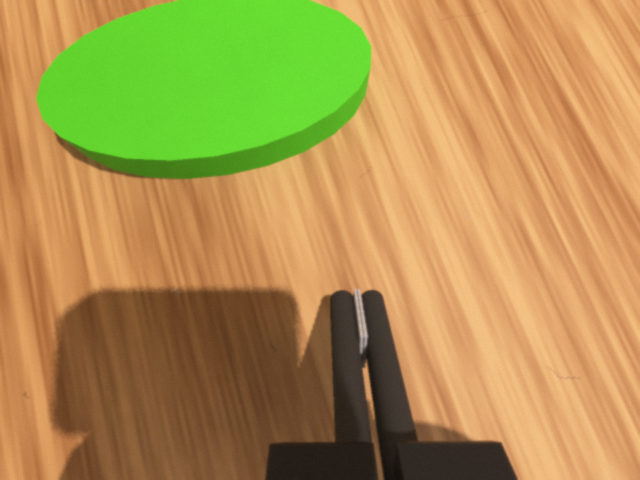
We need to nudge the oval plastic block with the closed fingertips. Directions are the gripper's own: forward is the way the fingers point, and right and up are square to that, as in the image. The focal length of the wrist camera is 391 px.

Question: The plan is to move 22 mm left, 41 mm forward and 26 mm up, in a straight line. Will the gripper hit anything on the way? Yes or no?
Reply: Yes
